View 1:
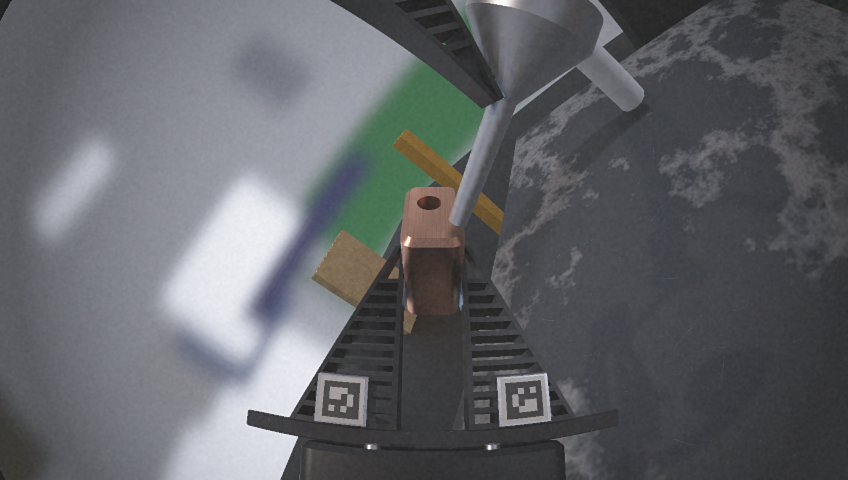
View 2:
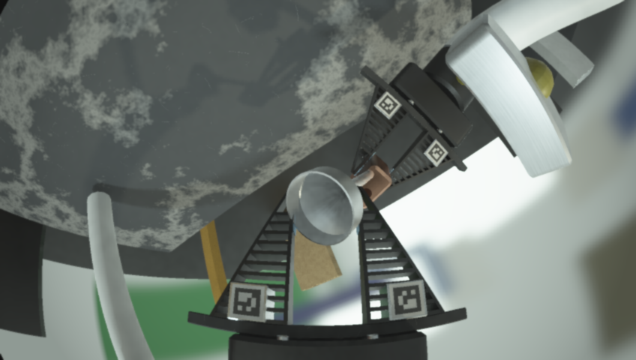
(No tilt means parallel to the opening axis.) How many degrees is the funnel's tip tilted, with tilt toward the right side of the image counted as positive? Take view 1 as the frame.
-16°
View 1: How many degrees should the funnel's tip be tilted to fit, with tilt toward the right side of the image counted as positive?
16°
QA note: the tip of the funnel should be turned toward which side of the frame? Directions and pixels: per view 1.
Right
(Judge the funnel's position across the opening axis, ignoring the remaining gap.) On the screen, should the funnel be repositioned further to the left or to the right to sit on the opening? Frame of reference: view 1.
It should be repositioned further to the left.
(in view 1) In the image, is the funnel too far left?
No
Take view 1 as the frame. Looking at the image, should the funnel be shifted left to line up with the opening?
Yes
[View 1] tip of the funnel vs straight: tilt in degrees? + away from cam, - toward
-11°
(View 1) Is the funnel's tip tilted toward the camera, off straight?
Yes.
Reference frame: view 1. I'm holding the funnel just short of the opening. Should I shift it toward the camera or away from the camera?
I should shift it away from the camera.
